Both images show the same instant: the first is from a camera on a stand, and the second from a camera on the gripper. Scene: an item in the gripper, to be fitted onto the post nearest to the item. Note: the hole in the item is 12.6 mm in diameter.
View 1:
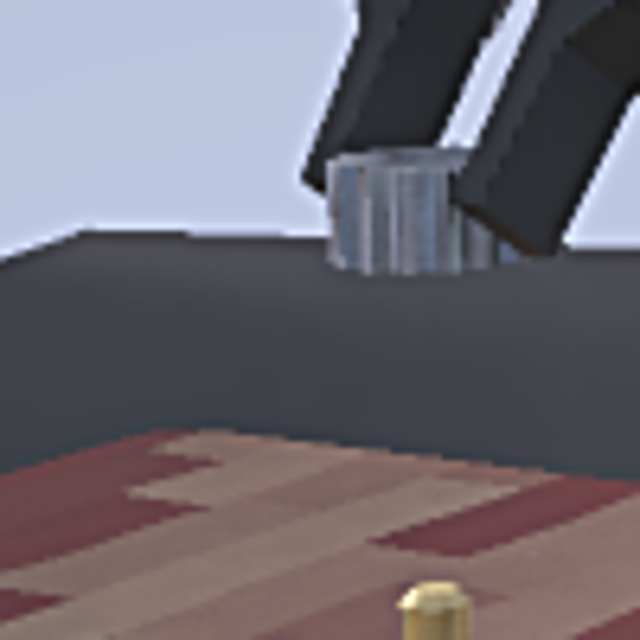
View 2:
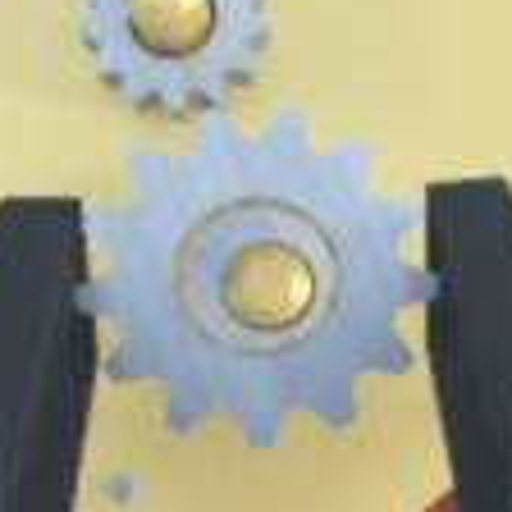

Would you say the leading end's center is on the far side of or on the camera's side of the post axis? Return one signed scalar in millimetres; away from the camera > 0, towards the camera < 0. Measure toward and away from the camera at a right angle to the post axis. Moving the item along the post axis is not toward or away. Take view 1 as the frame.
0
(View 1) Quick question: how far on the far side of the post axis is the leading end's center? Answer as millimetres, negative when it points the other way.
0
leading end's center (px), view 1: (424, 258)
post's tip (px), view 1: (435, 588)
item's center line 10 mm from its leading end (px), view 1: (422, 188)
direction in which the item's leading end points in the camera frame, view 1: [0.04, 0.93, 0.36]
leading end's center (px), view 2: (258, 278)
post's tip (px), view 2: (266, 285)
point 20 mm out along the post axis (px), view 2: (263, 283)
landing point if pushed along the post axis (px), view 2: (266, 283)
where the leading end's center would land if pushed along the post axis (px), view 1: (434, 588)
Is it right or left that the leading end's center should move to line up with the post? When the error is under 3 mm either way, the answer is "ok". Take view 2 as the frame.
ok
